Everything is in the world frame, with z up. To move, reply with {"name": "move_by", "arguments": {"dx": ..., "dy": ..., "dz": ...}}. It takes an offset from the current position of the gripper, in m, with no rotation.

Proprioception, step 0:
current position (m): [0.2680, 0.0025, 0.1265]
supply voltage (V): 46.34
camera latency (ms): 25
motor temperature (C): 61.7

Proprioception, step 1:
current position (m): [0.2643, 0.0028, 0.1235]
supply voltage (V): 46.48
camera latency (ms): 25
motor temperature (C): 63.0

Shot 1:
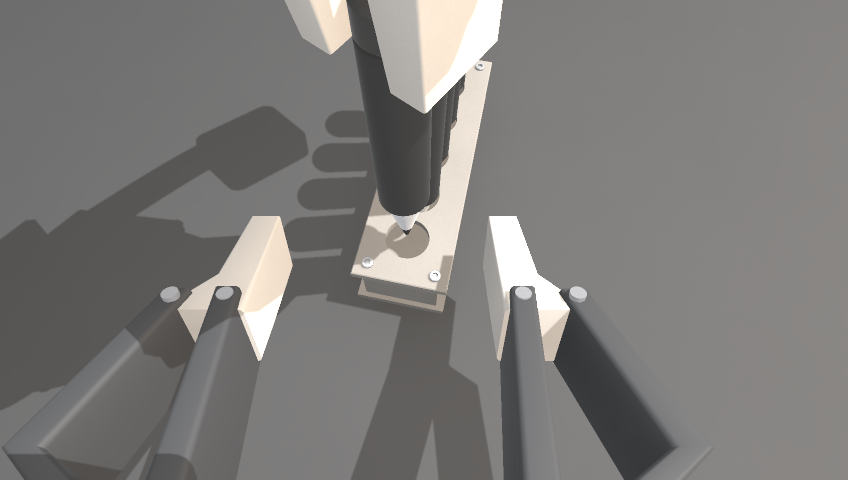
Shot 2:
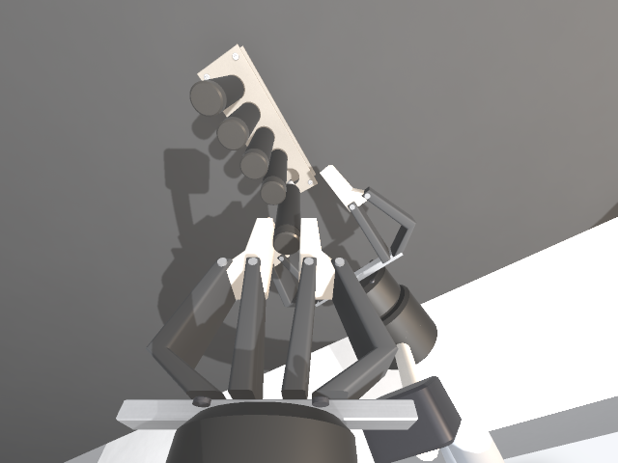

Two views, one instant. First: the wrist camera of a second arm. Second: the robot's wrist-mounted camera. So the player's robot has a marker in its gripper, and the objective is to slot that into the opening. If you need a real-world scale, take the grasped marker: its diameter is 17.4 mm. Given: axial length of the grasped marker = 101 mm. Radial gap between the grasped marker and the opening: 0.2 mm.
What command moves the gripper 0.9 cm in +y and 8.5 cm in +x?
{"name": "move_by", "arguments": {"dx": 0.0850, "dy": 0.0090, "dz": 0.0000}}
